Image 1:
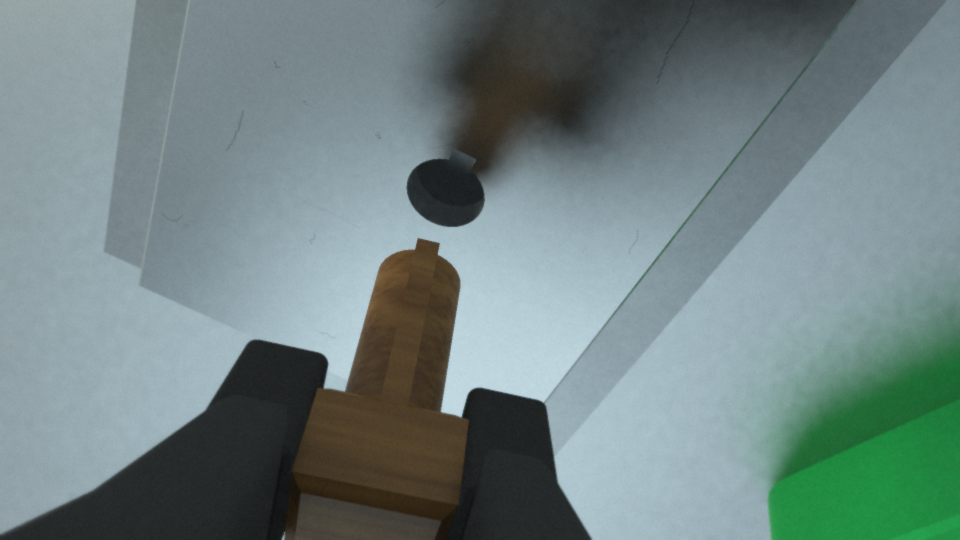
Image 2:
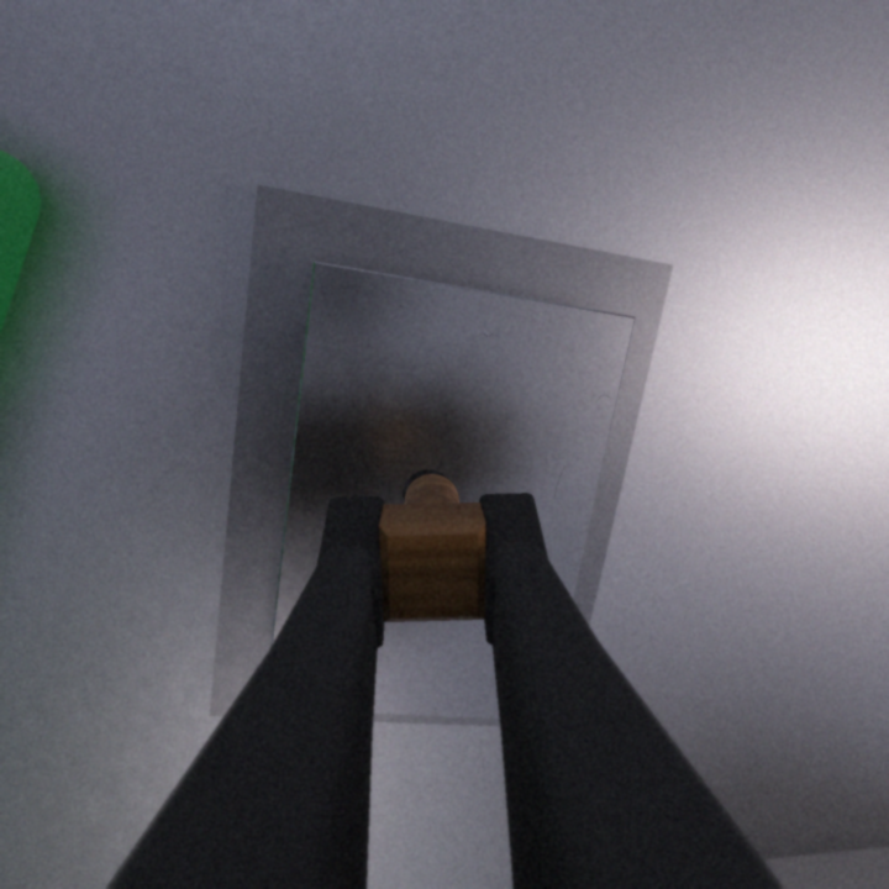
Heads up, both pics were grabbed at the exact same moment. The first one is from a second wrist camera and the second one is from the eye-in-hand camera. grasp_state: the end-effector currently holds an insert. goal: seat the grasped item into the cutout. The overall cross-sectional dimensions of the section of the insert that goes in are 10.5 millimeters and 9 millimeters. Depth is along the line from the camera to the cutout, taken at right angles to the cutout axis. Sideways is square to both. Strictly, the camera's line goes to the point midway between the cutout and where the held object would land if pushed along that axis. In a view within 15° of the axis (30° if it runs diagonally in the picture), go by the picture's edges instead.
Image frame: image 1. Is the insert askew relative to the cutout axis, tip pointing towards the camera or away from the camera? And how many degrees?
Towards, 1 degree
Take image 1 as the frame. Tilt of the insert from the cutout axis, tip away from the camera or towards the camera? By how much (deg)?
Towards, 1 degree
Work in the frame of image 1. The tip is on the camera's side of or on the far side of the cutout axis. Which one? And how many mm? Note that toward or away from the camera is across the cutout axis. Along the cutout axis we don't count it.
Far side, 3 mm
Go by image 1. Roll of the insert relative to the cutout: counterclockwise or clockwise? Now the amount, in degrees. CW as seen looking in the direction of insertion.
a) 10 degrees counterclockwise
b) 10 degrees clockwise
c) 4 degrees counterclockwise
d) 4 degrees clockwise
a
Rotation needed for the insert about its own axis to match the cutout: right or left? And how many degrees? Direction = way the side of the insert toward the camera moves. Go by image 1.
Right, 10 degrees
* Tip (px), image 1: (419, 279)
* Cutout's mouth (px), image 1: (445, 193)
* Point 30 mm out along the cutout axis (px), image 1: (363, 376)
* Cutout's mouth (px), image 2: (427, 493)
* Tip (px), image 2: (431, 499)
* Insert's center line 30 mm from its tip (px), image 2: (433, 574)
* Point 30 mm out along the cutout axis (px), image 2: (454, 559)
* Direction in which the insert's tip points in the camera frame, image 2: [-0.03, -0.21, 0.98]
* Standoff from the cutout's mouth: 12 mm
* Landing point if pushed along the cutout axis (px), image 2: (423, 478)
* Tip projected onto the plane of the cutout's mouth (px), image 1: (446, 215)
